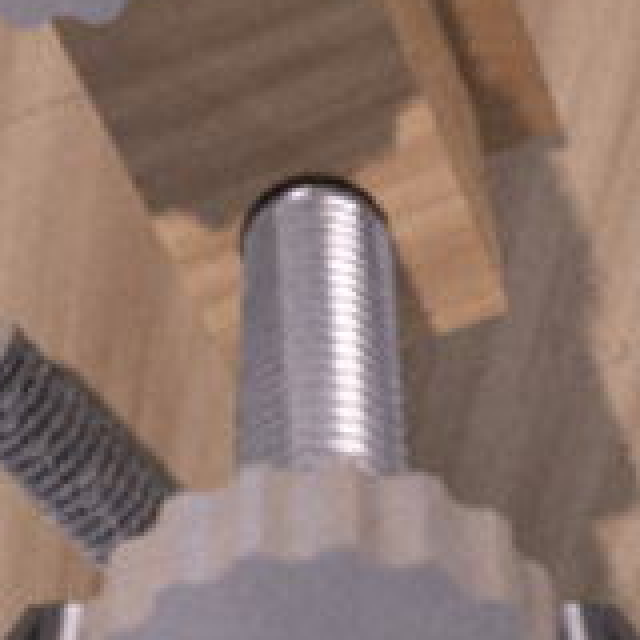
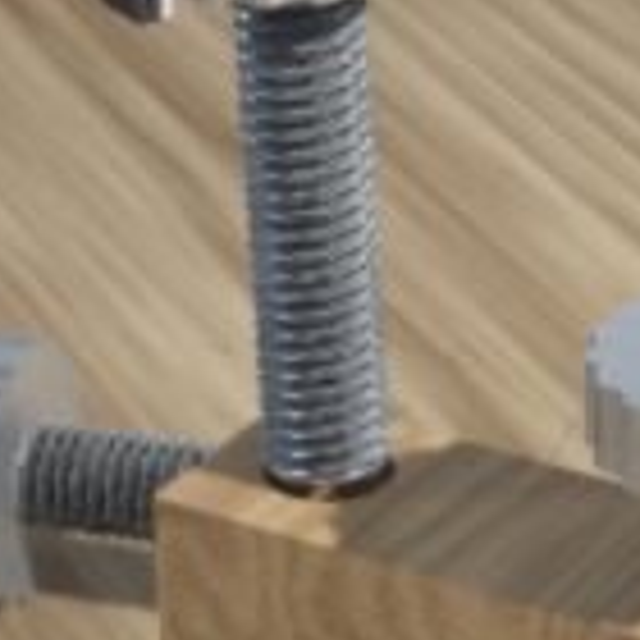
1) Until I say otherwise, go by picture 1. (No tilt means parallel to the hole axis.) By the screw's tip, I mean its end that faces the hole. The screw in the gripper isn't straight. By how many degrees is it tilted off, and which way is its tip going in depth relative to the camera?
3°, tip toward the camera
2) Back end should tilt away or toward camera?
toward
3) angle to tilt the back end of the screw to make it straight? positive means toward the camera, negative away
+3°
